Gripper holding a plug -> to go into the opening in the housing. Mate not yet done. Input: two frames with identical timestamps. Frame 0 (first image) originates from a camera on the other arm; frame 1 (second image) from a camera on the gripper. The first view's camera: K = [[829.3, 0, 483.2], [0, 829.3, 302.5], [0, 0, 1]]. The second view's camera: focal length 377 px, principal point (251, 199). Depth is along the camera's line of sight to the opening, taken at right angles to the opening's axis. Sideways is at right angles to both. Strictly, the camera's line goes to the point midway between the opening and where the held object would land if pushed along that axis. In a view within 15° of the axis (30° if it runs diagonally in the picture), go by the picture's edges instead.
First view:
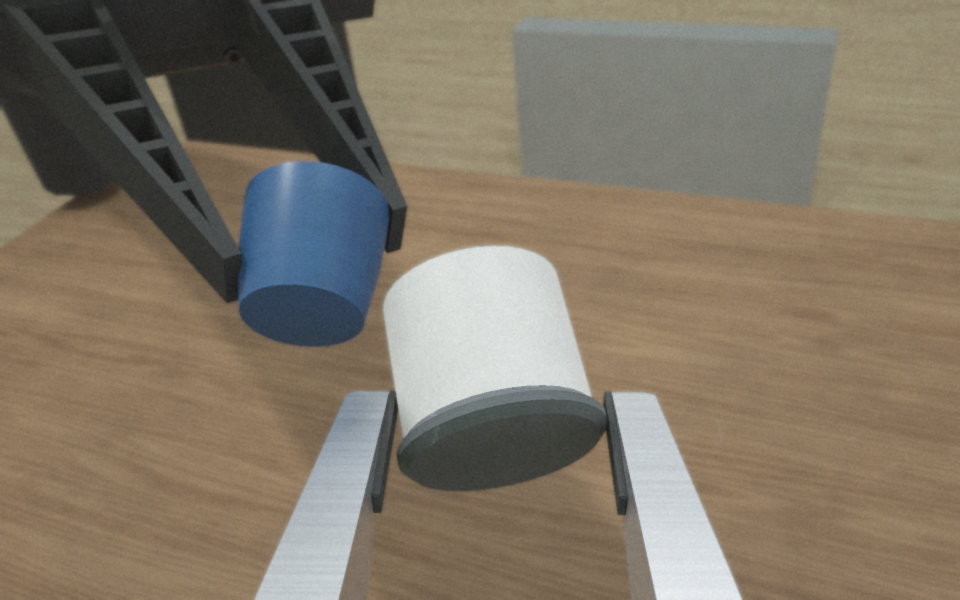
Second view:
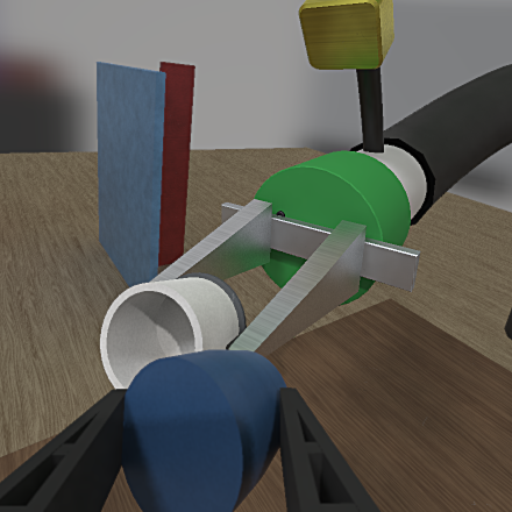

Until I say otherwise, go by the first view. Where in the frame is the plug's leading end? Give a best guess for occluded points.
(302, 317)
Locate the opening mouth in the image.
(471, 298)
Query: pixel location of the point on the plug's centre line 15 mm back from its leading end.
(311, 251)
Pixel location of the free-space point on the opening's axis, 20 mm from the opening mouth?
(452, 213)
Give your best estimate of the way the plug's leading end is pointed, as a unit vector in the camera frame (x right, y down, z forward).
[-0.01, 0.85, -0.52]
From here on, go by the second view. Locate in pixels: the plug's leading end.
(247, 401)
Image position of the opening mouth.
(148, 343)
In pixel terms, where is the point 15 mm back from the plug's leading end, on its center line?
(209, 423)
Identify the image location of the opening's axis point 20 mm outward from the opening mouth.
(97, 363)
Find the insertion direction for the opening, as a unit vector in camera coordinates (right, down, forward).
[0.33, 0.14, 0.94]
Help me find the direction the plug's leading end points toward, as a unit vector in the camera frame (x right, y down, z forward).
[0.51, 0.16, 0.85]
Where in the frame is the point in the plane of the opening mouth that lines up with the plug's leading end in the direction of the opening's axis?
(251, 396)
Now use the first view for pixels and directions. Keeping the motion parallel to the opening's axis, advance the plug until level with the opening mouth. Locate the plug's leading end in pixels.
(303, 332)
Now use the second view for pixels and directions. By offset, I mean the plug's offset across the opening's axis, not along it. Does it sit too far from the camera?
No.
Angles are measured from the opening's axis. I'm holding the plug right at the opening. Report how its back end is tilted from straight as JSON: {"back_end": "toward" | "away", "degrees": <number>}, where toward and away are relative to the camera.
{"back_end": "away", "degrees": 8}
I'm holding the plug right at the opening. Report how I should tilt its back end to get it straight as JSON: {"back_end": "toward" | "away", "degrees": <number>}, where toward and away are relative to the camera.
{"back_end": "toward", "degrees": 8}
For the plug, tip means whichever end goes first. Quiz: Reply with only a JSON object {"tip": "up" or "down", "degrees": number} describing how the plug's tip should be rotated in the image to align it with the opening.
{"tip": "up", "degrees": 8}
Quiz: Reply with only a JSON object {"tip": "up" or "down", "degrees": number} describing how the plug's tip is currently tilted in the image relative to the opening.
{"tip": "down", "degrees": 8}
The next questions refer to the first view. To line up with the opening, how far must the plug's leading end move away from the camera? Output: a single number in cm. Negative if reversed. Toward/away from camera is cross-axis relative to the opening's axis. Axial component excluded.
-0.3
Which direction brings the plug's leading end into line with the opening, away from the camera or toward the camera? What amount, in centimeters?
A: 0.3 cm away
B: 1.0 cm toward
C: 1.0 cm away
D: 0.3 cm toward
D
